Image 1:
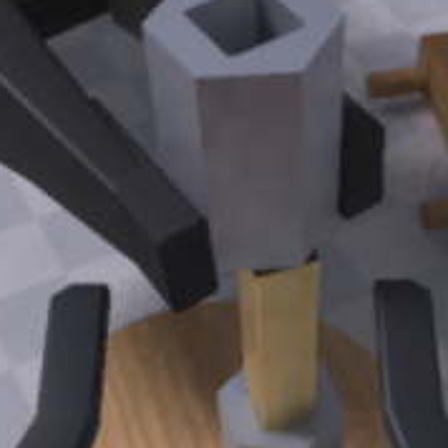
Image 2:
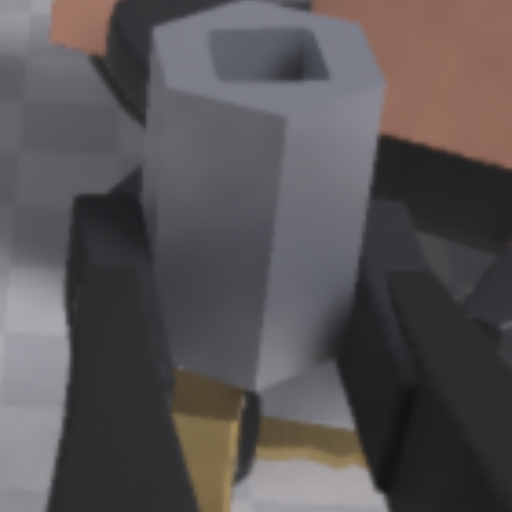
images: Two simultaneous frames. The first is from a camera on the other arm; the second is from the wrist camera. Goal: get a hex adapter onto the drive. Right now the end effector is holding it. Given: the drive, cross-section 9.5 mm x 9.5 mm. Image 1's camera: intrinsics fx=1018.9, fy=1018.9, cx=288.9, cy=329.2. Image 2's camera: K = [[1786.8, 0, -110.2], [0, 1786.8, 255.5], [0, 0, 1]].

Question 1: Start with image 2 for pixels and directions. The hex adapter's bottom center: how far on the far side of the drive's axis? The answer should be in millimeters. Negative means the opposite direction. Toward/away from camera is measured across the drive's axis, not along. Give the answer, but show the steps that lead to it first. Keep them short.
Image 2: bottom at (236, 324), drive at (195, 386)
Image 1: bottom at (253, 216), drive at (276, 245)
Let g be the gap along the axis, d the offset away from image 2's camera, and s the offset to the right in image 2
s ≈ 3.4 mm
In image 2 it looks 6.6 mm out along the axis: 0.78 g + 0.63 d - 0.01 s = 6.6
In image 1 it looks 3.8 mm out along the axis: 0.68 g - 0.69 d - 0.27 s = 3.8
Solving: g = 7.8 mm, d = 0.9 mm
So: 0.9
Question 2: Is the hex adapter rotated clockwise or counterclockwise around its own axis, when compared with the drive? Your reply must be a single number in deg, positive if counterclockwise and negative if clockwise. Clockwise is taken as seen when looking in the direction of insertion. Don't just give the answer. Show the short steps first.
Across its bottom, its midline runs from (140, 325) to (332, 322)
Matched to the drive, that would run from (141, 311) to (334, 337)
So it's rolled about 14° counterclockwise
So: 14
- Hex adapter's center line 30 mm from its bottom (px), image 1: (244, 20)
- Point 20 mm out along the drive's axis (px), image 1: (274, 134)
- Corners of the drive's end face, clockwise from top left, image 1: (233, 230), (297, 213), (321, 260), (255, 278)
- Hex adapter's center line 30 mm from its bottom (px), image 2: (265, 57)
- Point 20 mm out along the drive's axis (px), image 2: (210, 223)
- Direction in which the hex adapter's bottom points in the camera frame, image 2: [0.03, 0.82, 0.58]
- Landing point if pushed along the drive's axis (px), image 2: (230, 385)
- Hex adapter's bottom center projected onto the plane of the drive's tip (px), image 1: (255, 256)
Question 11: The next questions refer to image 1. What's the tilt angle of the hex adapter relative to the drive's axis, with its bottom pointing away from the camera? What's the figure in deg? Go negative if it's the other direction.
0
